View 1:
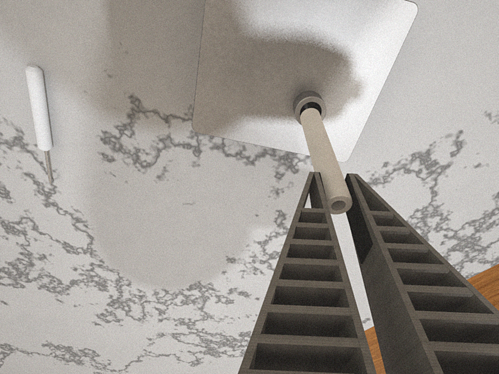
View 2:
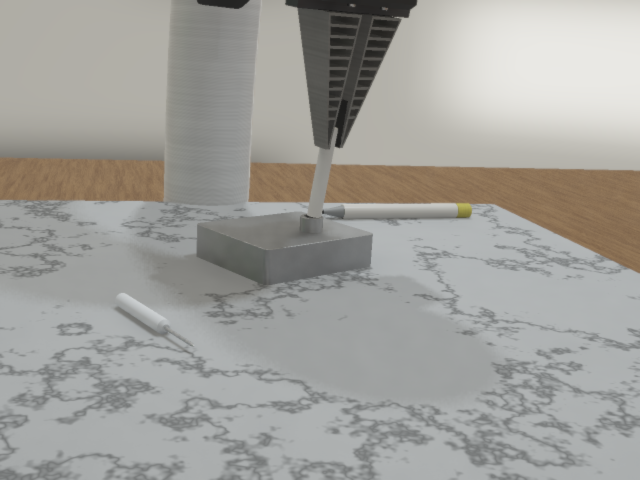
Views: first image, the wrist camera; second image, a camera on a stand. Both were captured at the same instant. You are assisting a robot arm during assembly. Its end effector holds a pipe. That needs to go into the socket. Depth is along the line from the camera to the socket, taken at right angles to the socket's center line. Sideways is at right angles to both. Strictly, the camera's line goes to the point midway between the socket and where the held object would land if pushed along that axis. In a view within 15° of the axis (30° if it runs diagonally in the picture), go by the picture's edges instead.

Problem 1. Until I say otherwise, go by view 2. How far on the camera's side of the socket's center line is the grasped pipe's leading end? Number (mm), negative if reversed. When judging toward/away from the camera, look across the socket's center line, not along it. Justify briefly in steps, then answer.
View 2: tip at [314, 215], socket at [311, 216]
View 1: tip at [310, 117], socket at [310, 112]
Let g be the gap along the axis, d the offset away from view 2's camera, and s the offset to the right in view 2
s ≈ 1.5 mm
In view 2 it looks 0.5 mm out along the axis: 0.98 g + 0.21 d = 0.5
In view 1 it looks -1.2 mm across the axis (right is positive): 0.99 d + 0.16 s = -1.2
Solving: g = 0.8 mm, d = -1.5 mm
Answer: 1.5
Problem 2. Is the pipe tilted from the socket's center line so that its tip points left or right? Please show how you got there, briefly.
Tip at [314, 215]
30 mm back along its center line: [322, 173]
If it were straight, that would be at [316, 172]
The difference has a component of 5.7 px right
At about 1.49 px/mm, that's 5.7 / 1.49 = 3.8 mm
Its rear end leans asin(3.8 / 30) = 7° that way, so its tip points left
Answer: Left
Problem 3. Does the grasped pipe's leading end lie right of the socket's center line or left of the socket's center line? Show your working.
Tip at [314, 215], socket at [311, 216]
Gap along the axis ≈ 0.8 mm
Pushed straight in, it lands at [313, 216]
Its miss has a component of 2.2 px right
Scale that way ≈ 1.46 px/mm
Offset = 2.2 / 1.46 = 1.5 mm
Answer: Right
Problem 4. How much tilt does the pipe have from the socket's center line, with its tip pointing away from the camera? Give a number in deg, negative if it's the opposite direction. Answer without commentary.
4
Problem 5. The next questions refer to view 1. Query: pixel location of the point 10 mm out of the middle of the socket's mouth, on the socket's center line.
[313, 119]
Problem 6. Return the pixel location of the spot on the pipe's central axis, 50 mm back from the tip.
[331, 183]
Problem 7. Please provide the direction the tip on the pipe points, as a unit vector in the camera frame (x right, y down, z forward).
[-0.01, -0.68, 0.74]
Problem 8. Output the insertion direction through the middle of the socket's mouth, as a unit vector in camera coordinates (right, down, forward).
[0.02, -0.57, 0.82]
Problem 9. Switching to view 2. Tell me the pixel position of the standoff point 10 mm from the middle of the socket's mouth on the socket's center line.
[312, 201]
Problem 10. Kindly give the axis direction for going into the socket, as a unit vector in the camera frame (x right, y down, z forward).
[-0.06, 0.97, 0.24]
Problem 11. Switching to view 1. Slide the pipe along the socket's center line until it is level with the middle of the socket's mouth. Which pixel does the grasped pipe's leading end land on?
[309, 116]
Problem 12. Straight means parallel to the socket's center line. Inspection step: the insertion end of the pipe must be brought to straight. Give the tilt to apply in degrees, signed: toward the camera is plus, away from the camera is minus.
-8°
